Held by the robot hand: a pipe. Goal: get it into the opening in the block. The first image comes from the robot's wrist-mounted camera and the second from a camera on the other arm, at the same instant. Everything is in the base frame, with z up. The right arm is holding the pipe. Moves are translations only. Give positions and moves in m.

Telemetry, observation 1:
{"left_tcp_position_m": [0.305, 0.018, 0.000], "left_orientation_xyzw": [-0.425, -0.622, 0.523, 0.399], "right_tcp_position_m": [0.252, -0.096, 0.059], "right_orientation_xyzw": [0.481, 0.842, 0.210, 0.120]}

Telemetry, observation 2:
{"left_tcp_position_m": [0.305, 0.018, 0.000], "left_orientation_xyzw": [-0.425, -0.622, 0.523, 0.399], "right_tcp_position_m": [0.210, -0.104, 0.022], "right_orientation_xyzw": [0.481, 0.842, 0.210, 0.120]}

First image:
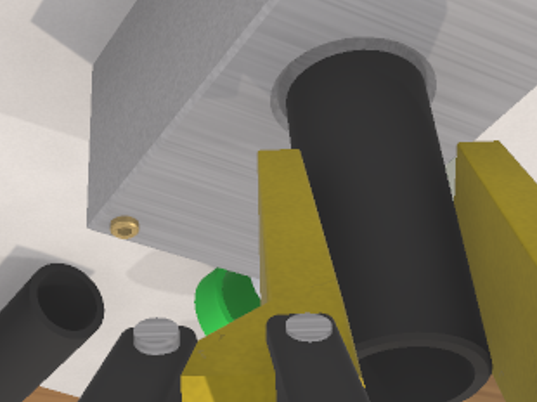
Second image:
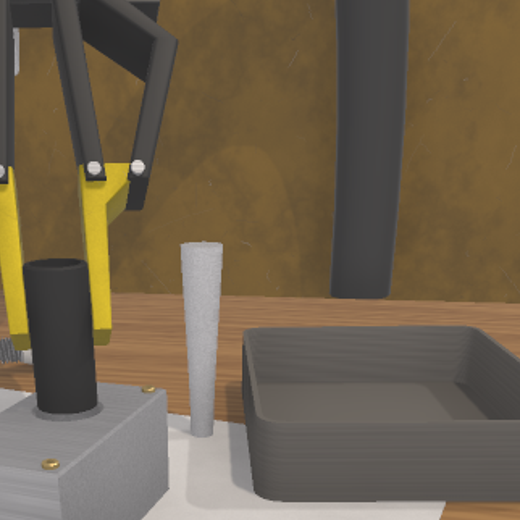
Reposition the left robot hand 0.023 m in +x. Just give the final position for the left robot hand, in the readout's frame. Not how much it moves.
[0.328, 0.018, 0.000]
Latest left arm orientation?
[-0.425, -0.622, 0.523, 0.399]
